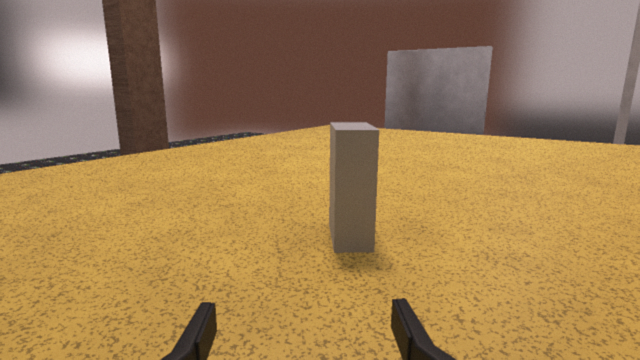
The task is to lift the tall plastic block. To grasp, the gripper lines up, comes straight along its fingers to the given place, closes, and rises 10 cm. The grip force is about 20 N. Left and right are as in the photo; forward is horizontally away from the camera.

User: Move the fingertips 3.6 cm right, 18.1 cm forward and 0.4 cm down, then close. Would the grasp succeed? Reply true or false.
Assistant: true

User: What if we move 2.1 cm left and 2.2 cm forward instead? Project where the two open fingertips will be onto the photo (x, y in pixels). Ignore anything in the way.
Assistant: [179, 284] and [330, 282]

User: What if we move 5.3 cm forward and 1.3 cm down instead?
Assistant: [246, 276] and [370, 274]

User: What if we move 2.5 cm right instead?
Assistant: [286, 316] and [459, 313]

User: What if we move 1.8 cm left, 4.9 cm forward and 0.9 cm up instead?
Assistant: [204, 238] and [335, 237]

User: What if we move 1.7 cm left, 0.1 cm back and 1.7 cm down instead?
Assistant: [172, 358] and [343, 353]
